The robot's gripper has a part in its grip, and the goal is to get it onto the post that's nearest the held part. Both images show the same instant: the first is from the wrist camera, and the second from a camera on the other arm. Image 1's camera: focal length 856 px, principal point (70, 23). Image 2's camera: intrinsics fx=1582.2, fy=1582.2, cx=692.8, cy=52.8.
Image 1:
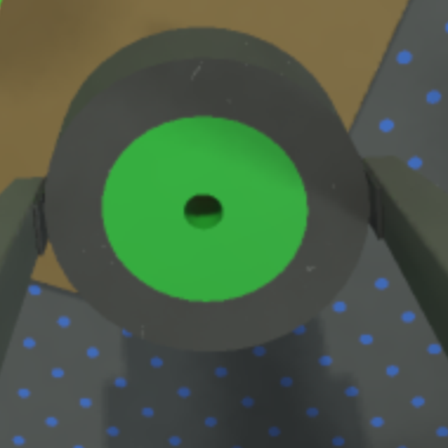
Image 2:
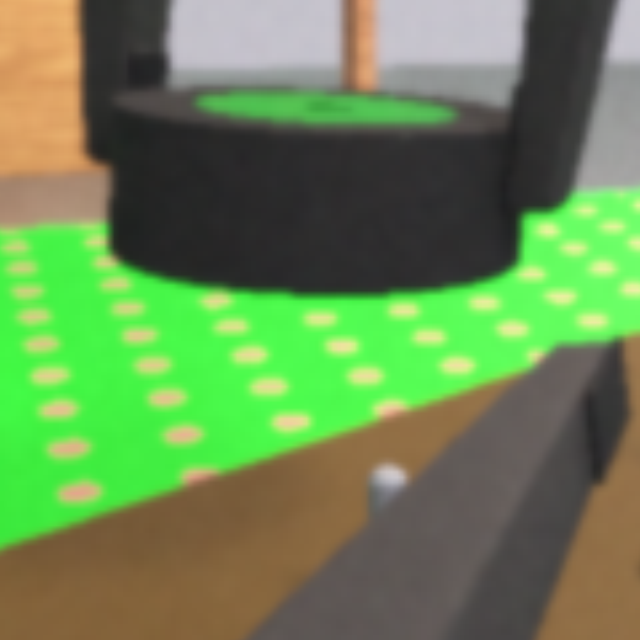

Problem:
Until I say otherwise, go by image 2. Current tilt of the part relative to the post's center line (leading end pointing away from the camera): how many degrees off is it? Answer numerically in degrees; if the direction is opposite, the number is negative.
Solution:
-4
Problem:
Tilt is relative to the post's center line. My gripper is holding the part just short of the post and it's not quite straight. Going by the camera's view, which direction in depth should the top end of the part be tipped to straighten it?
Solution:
Toward the camera
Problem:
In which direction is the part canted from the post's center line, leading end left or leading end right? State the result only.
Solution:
left
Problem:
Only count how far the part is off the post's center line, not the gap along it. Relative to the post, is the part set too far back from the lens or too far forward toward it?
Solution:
Too far back from the lens, 6.9 mm.
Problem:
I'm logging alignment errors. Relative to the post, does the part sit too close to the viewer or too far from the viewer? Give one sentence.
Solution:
It sits too far from the viewer.
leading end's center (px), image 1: (199, 162)
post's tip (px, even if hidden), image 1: (247, 105)
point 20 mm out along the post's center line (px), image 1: (257, 149)
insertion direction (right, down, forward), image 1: [0.10, -0.34, 0.94]
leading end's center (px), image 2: (320, 254)
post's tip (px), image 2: (386, 471)
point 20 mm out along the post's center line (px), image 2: (390, 325)
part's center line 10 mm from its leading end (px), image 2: (324, 179)
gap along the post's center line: 27.6 mm
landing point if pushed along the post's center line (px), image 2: (316, 453)
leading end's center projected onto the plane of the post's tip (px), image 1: (193, 100)
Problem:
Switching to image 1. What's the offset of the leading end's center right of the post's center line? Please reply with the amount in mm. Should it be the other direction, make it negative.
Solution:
-11.2
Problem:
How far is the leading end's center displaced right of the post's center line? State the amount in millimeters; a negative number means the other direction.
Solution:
-11.2
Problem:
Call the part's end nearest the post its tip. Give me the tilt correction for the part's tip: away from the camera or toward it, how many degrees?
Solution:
Toward the camera, 5°
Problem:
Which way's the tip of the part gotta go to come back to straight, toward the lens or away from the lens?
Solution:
Toward
